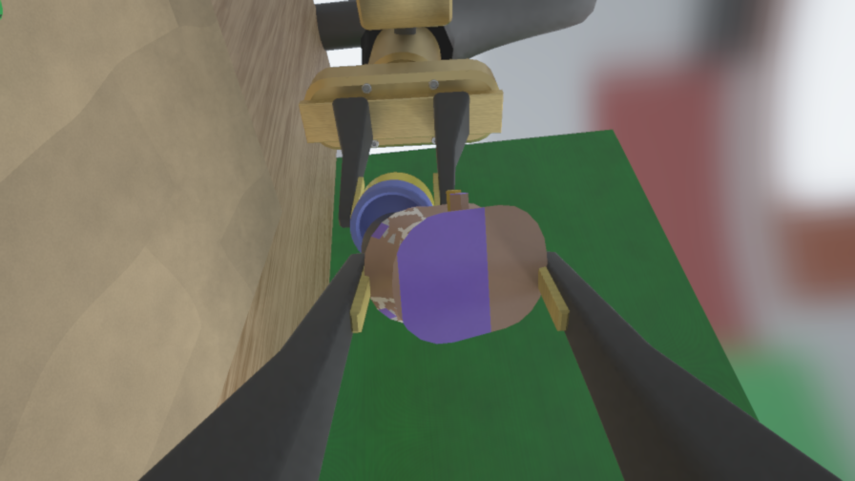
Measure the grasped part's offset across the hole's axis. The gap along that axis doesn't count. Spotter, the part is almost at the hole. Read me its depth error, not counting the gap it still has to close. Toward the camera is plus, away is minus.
-1 mm
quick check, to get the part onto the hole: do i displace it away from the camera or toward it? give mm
toward the camera, 1 mm
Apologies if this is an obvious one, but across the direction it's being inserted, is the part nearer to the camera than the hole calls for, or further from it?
further
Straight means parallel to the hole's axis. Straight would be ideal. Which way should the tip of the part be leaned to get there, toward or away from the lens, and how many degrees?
Toward the lens, 18.5°
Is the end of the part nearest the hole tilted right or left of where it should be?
left
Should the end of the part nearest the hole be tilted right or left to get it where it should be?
right
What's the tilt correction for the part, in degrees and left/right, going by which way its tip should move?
23.8° right
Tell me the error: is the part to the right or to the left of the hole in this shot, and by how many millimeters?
To the right, 2 millimeters
